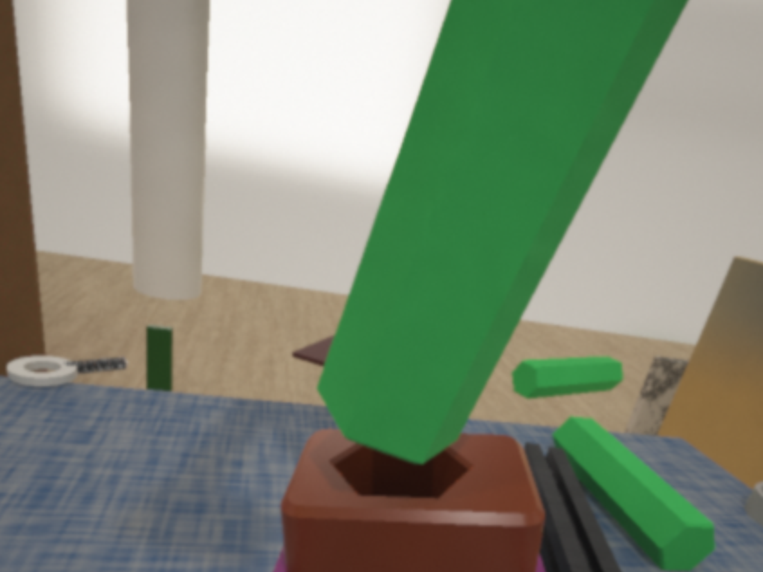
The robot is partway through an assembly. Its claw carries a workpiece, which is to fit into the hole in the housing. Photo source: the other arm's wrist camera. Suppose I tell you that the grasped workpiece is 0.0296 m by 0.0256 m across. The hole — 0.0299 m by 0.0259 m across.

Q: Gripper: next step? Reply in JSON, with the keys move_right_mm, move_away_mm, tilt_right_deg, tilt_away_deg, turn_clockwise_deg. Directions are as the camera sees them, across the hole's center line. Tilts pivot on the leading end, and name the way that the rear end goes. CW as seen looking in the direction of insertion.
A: {"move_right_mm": 3.2, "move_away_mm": 7.4, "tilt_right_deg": -20, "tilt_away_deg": 6, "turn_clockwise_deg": 1}
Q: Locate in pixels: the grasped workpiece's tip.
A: [386, 419]
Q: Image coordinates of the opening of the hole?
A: [401, 463]
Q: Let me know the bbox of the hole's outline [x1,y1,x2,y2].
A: [336, 436, 465, 495]
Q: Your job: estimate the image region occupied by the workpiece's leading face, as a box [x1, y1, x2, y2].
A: [324, 383, 444, 460]
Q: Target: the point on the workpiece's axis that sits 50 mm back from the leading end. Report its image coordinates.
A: [500, 155]
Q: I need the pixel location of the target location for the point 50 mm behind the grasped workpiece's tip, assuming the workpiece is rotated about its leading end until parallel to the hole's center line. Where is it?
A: [387, 129]
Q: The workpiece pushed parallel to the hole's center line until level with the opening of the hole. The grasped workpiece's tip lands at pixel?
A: [385, 480]
